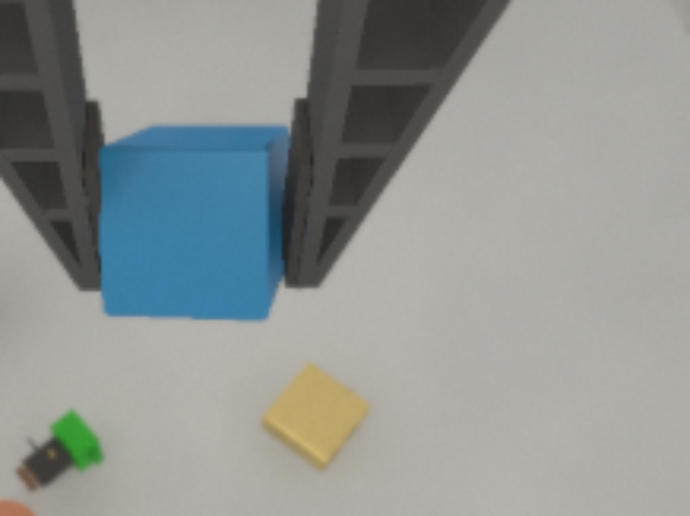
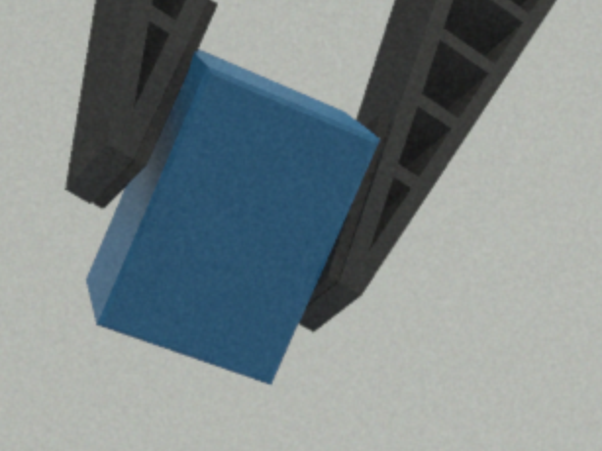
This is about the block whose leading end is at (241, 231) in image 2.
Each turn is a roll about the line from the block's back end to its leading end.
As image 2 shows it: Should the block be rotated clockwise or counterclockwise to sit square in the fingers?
clockwise
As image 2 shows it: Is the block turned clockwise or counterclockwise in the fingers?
counterclockwise
